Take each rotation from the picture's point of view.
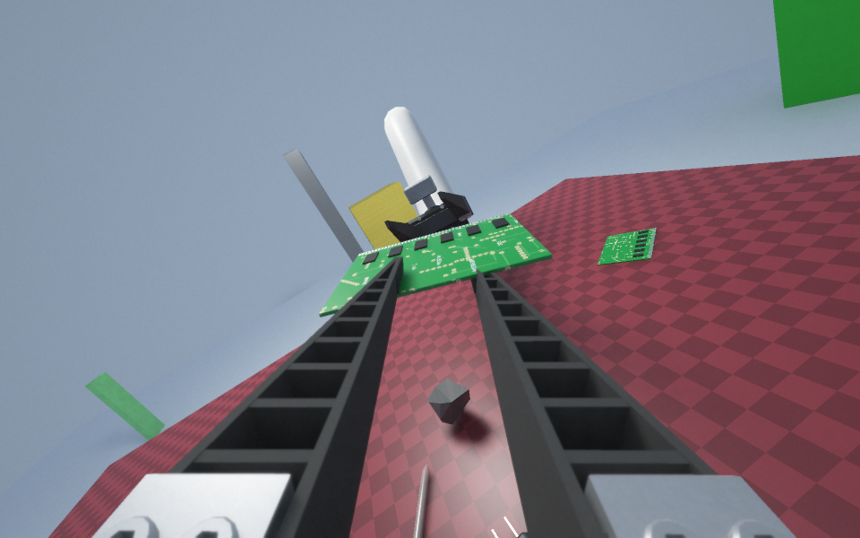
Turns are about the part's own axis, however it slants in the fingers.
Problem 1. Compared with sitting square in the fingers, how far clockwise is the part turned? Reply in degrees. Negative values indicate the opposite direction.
-15
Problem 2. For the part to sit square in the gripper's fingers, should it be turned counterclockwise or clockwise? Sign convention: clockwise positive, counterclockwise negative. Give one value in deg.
15
